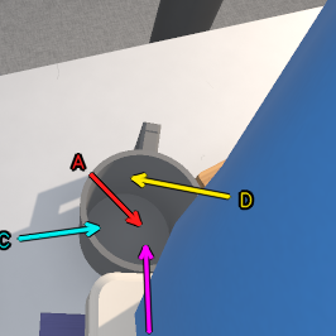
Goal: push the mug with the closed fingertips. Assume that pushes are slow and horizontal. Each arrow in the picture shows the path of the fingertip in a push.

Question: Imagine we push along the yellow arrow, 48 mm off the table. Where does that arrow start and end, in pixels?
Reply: From [228, 196] to [133, 178]

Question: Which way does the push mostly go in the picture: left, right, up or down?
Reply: left

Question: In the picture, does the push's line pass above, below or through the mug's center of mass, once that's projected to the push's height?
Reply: Above it

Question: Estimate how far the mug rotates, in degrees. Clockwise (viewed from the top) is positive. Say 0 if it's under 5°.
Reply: -35
